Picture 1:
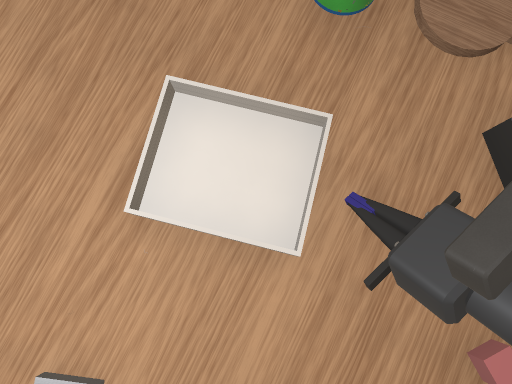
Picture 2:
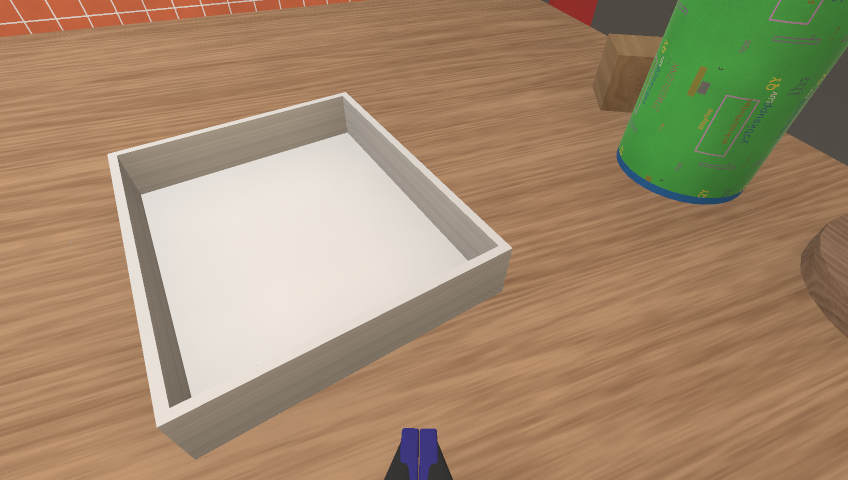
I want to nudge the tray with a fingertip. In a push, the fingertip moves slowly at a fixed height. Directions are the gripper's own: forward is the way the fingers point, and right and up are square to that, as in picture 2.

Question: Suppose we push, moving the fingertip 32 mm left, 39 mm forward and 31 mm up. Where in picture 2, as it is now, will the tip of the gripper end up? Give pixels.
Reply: (344, 314)

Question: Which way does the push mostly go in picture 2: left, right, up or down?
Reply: up

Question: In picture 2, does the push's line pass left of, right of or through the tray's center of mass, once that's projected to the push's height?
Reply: Through it

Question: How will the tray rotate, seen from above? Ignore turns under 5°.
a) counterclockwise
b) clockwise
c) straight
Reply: c

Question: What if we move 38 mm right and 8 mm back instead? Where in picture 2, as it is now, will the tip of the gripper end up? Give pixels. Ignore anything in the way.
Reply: (538, 456)
